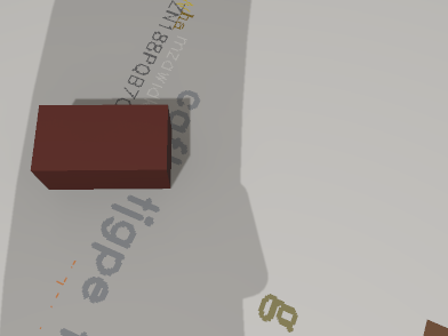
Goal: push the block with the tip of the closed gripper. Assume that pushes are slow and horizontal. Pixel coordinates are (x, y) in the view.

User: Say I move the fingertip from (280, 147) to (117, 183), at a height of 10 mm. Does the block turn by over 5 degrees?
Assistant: Yes
